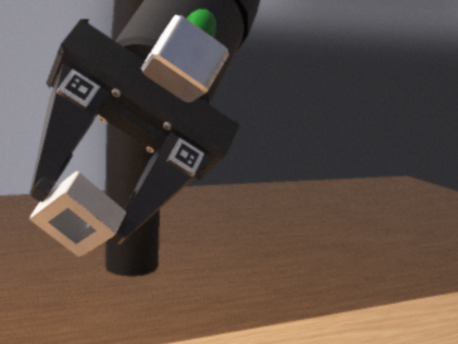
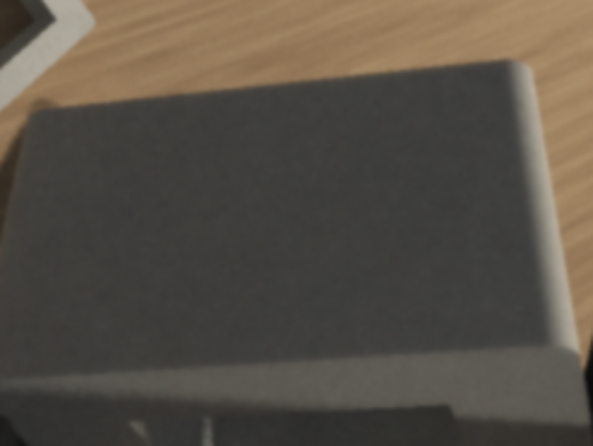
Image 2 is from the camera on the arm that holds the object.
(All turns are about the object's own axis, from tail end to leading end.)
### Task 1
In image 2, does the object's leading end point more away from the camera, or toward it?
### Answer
away
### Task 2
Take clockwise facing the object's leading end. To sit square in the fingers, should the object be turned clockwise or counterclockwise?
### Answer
counterclockwise
